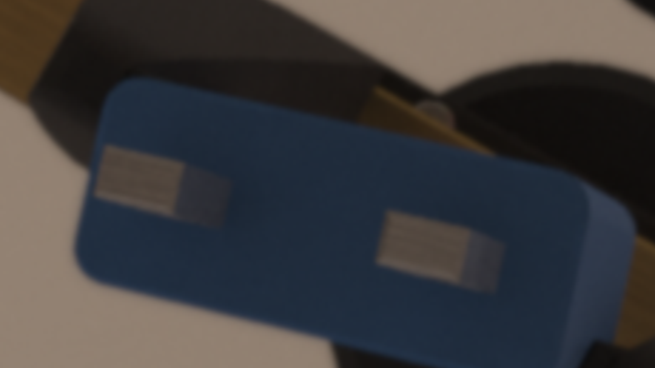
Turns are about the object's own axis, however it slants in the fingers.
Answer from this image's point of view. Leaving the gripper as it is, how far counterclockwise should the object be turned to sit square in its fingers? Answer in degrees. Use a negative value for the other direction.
-18

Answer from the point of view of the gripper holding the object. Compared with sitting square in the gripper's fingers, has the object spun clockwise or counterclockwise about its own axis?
clockwise

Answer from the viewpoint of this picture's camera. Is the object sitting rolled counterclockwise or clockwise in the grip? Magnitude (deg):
counterclockwise, 18°

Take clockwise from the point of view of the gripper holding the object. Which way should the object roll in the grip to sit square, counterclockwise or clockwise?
counterclockwise
